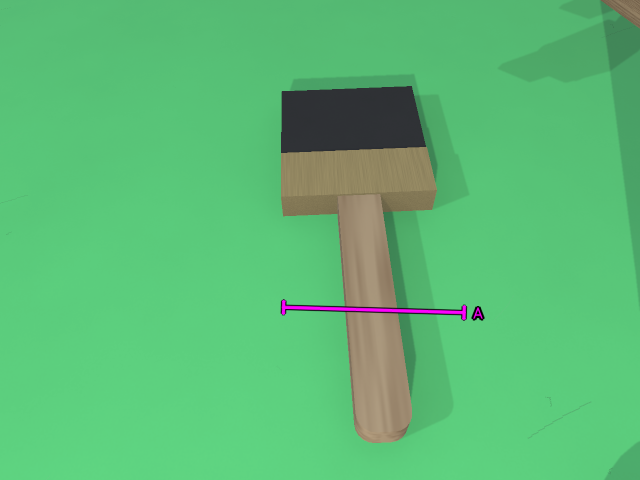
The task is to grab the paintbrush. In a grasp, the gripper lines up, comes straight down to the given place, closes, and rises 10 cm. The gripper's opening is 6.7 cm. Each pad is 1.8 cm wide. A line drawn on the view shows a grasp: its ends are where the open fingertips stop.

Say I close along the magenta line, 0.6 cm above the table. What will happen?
It's held firmly, and lifts cleanly.
